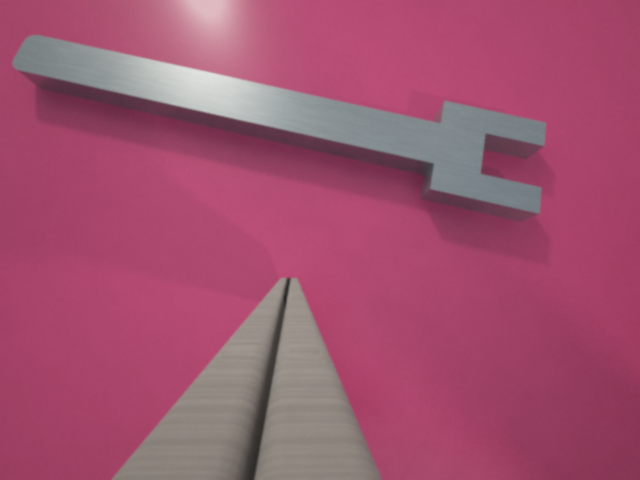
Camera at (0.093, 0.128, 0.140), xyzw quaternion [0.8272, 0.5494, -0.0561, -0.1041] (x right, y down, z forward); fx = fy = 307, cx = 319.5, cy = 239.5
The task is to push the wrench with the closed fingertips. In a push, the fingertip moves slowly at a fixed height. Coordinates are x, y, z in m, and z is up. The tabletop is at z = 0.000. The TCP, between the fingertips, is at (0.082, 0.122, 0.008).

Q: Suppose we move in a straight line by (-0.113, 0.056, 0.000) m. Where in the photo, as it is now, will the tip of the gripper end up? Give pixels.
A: (309, 50)

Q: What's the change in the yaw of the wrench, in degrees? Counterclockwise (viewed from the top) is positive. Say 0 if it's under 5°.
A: 21

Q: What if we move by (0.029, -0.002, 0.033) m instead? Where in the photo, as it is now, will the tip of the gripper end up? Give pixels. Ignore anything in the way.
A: (312, 382)

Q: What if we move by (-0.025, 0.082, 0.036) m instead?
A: (469, 133)

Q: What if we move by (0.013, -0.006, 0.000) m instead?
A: (287, 332)

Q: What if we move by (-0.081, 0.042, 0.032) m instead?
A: (308, 56)
